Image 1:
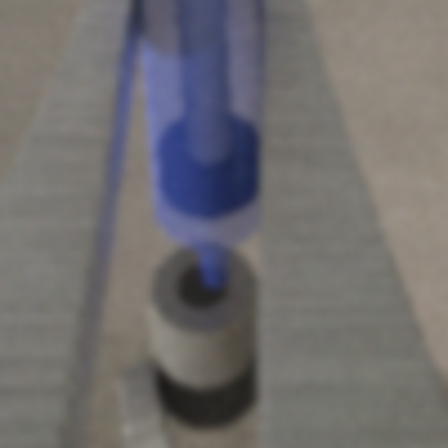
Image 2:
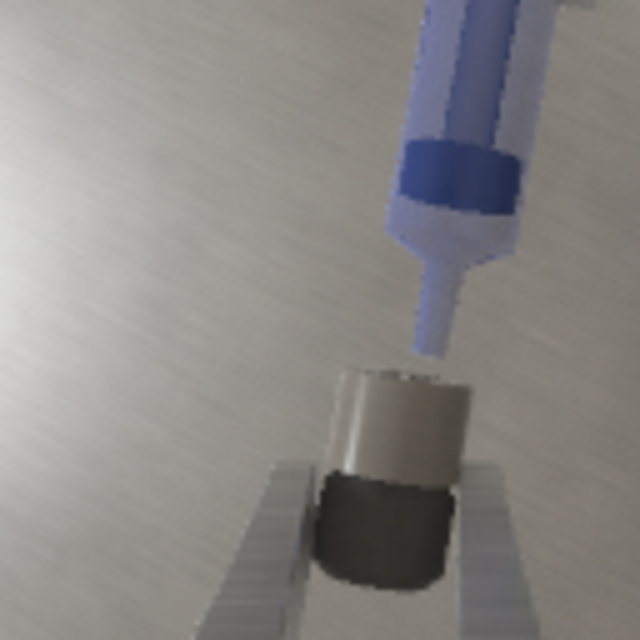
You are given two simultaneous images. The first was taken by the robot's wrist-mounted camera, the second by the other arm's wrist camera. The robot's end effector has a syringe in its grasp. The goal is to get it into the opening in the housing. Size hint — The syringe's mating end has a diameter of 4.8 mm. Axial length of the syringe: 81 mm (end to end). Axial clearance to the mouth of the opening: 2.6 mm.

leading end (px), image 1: (217, 277)
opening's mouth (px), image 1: (203, 285)
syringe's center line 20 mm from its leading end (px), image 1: (210, 172)
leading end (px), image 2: (428, 355)
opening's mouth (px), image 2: (409, 374)
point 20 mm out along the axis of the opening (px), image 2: (437, 208)
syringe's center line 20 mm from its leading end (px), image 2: (458, 191)
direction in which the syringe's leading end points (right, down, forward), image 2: [-0.17, 0.97, -0.18]
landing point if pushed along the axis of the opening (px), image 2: (424, 377)
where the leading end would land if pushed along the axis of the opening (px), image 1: (217, 289)

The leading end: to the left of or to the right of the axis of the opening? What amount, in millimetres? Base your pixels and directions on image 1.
2 mm right

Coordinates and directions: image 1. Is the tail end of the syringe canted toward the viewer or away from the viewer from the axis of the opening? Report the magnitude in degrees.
4 deg away
